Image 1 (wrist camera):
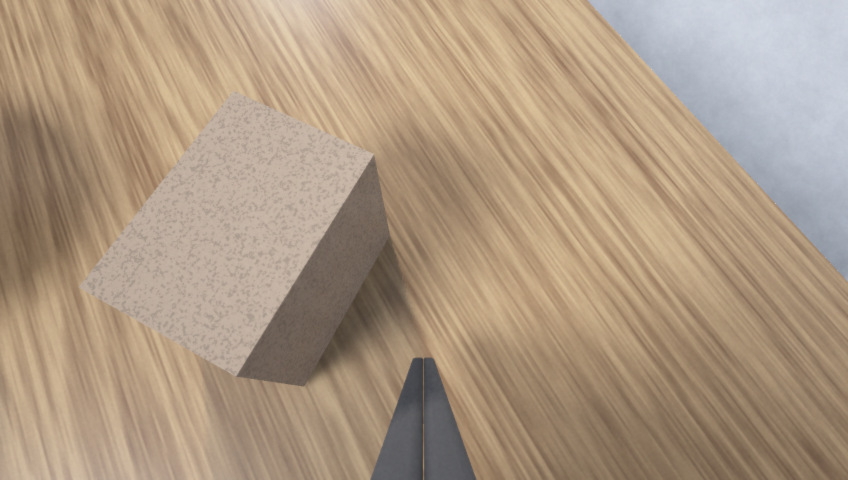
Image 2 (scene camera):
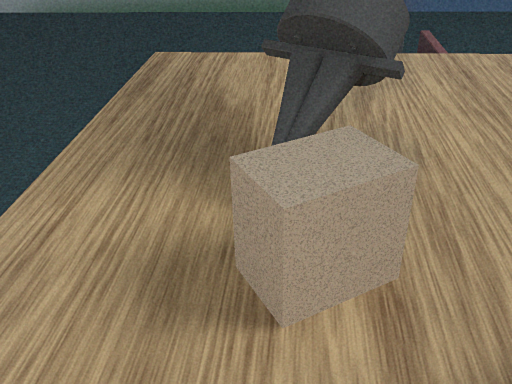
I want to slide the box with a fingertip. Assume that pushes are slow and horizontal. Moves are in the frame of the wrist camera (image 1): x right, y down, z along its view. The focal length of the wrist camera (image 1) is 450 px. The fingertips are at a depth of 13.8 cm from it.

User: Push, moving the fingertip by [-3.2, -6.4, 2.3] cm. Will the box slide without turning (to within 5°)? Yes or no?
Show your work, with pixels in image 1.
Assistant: The push goes from [423, 365] to [334, 168].
In image 1, it goes mostly up.
The center of mass is at [272, 254]. Projected to the push's height, it's at [282, 264].
The push's line passes right of the center of mass.
Pushing up, right of the center of mass, turns it counterclockwise.
Answer: No

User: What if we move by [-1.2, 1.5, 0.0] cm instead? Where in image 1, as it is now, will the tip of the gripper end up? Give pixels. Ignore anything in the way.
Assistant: [383, 415]
